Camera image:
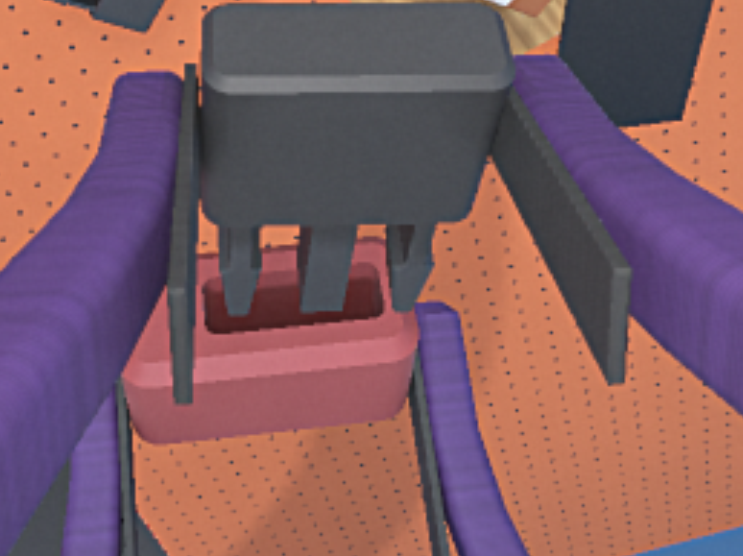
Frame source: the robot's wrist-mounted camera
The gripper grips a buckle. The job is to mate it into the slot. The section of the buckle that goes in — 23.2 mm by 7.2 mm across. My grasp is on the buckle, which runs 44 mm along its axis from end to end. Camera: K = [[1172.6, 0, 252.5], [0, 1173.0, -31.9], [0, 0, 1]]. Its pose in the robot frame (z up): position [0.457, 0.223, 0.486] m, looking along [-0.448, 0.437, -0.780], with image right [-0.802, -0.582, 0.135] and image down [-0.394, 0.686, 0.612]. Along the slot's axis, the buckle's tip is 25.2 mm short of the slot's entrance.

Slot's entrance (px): [292, 297]
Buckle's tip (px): [318, 284]
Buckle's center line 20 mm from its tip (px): [333, 188]
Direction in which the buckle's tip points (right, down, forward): [-0.04, 0.68, 0.73]
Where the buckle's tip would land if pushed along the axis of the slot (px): [313, 378]
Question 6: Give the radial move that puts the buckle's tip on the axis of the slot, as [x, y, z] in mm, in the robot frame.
[1.7, -0.9, -11.5]
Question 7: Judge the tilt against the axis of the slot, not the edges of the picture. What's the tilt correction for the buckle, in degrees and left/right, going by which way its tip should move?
3° right
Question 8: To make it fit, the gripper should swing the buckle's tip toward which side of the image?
Right
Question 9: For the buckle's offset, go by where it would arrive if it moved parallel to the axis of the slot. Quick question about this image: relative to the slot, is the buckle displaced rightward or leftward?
It's displaced rightward.
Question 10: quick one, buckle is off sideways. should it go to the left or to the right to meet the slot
to the left
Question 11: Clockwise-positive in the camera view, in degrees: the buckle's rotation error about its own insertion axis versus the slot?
4°
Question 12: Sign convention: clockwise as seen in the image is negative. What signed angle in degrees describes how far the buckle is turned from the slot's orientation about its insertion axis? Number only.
-4
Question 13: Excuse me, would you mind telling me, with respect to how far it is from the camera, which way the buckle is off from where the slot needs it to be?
Too near the camera
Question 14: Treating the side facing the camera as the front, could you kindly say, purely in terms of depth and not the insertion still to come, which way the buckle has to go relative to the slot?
Toward the back
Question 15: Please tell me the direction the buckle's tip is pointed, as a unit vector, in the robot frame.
[-0.57, 0.81, -0.15]
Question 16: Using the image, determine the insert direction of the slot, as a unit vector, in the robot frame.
[-0.61, 0.78, -0.15]
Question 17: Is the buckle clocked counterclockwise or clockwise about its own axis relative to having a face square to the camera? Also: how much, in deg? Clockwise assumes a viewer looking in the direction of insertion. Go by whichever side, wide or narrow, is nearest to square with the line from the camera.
13° counterclockwise
